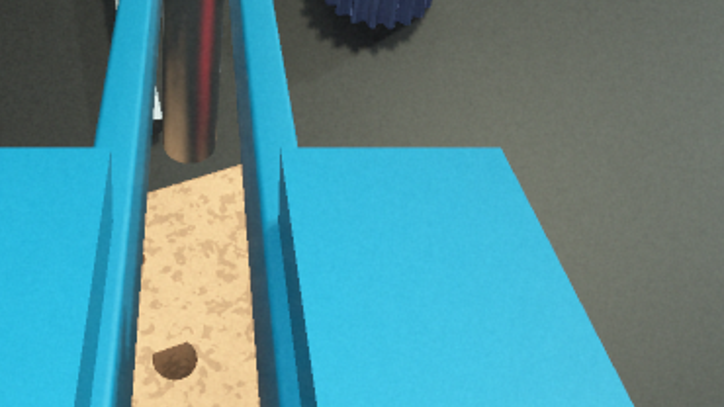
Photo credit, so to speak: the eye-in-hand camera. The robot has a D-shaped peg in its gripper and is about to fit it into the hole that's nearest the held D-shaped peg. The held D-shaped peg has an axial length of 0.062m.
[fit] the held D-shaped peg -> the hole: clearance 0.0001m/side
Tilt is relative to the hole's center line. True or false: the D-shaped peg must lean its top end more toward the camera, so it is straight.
False
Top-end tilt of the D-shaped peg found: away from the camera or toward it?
The top end is tilted 2° toward the camera.
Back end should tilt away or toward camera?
away
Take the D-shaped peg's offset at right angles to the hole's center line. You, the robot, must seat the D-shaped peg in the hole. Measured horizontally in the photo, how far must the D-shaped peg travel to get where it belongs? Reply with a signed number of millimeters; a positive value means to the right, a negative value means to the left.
-2.0 mm
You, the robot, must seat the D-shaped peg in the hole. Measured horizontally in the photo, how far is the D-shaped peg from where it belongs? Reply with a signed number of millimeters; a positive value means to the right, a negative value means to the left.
+2.0 mm
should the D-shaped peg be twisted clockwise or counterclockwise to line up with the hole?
counterclockwise
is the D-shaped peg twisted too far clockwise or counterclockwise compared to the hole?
clockwise
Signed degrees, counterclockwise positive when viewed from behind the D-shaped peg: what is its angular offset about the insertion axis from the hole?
-21
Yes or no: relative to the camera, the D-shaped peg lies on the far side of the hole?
Yes
